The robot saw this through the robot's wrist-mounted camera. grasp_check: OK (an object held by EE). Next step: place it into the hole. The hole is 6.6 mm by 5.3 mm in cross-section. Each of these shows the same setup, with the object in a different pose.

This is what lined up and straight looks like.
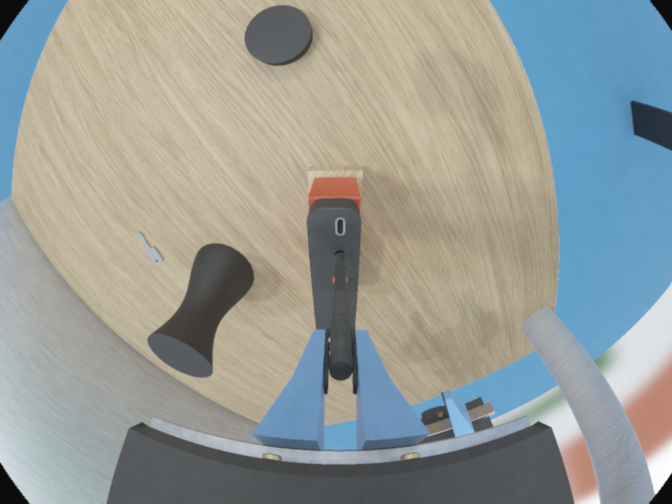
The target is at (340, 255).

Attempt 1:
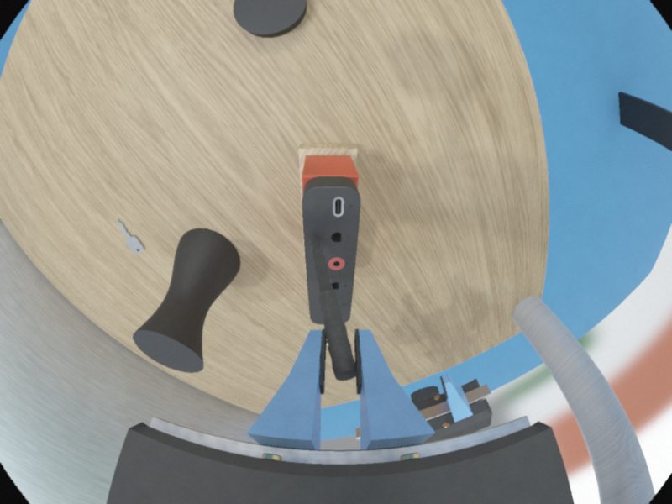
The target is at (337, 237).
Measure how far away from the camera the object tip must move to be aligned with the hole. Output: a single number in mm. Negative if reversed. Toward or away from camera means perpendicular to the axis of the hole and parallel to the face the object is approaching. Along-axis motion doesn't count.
-0.7
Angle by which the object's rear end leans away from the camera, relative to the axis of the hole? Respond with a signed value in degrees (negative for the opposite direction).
9
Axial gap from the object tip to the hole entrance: 0.7 mm

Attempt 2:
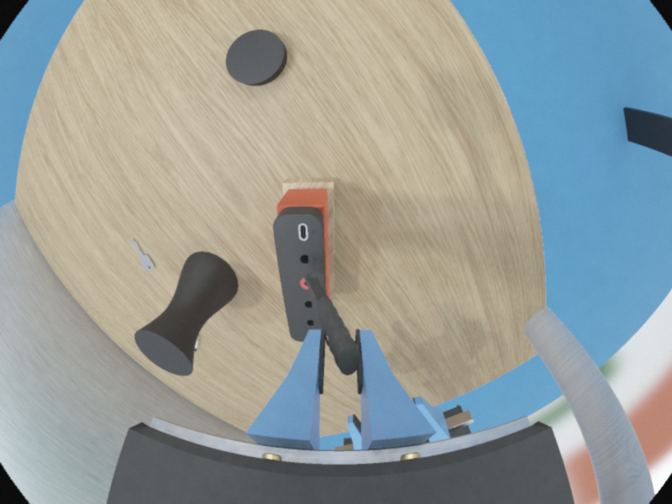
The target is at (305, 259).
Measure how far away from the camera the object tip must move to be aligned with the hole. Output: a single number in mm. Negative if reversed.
-5.8
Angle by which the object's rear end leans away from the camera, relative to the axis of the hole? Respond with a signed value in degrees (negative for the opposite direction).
-14
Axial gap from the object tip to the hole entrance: 10.7 mm

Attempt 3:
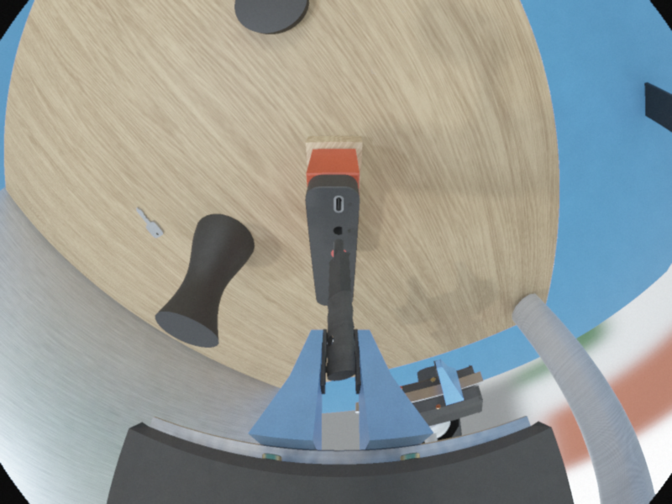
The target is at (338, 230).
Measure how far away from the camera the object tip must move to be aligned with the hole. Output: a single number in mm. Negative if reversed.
1.2
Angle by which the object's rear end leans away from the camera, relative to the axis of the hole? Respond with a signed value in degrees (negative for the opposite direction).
0
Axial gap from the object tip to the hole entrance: 11.7 mm

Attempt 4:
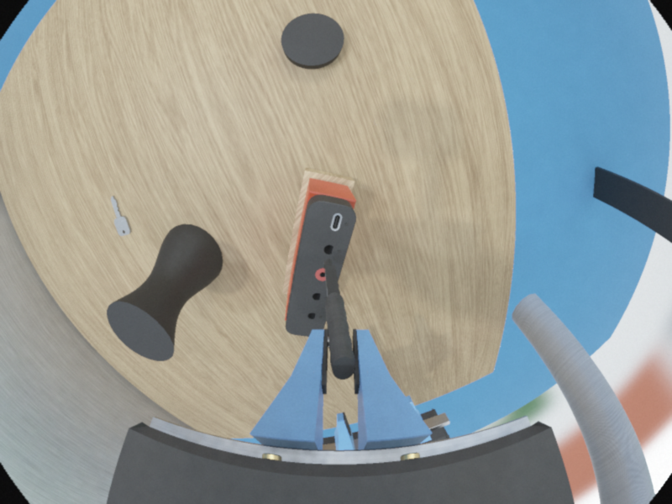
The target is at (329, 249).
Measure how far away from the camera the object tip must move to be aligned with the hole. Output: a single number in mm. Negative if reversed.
-3.1
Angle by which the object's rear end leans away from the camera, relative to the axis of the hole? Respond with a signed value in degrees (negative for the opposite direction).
0
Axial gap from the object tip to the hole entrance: 10.0 mm

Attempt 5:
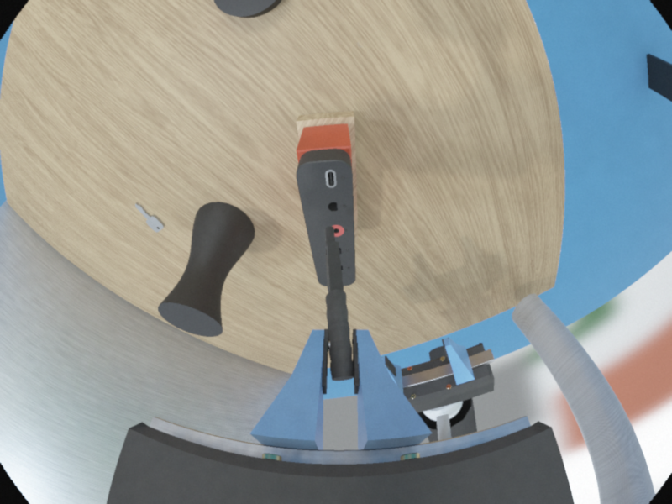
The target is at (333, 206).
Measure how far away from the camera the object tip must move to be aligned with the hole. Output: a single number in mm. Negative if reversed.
-1.2
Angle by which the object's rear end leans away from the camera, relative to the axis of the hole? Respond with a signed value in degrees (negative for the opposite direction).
7
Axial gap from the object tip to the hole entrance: 17.8 mm

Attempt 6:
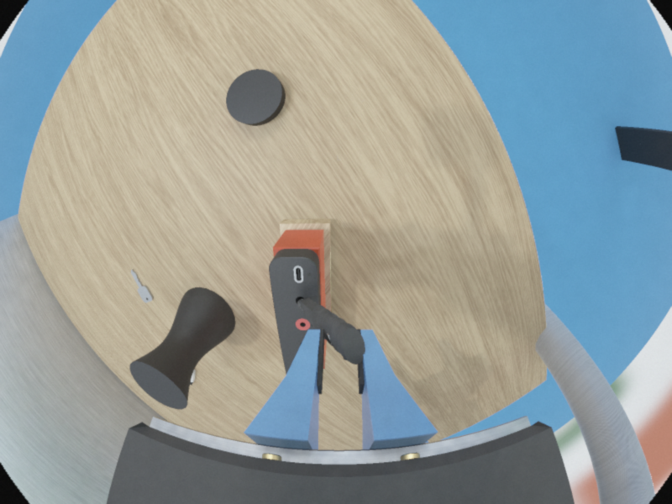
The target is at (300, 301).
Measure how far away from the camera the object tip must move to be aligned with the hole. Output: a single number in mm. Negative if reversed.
0.6
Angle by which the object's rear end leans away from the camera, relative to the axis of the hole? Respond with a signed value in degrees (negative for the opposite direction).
-25
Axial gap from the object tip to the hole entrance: 3.2 mm

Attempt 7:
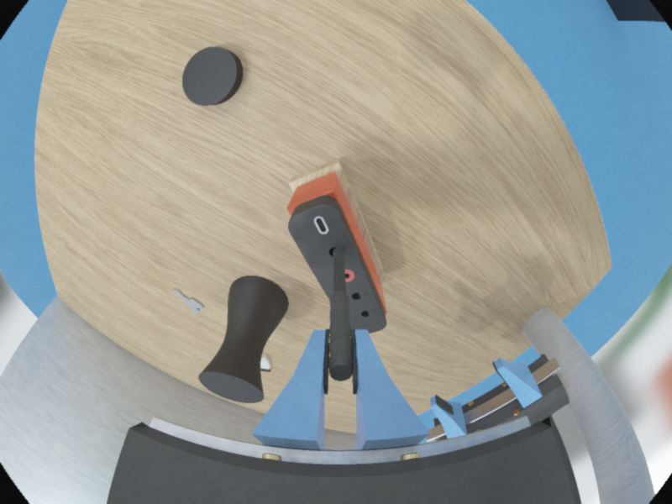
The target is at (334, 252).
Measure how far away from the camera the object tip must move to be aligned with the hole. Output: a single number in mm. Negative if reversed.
1.0
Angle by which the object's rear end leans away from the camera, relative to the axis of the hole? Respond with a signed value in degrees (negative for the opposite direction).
4
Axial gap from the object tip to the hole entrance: 0.3 mm
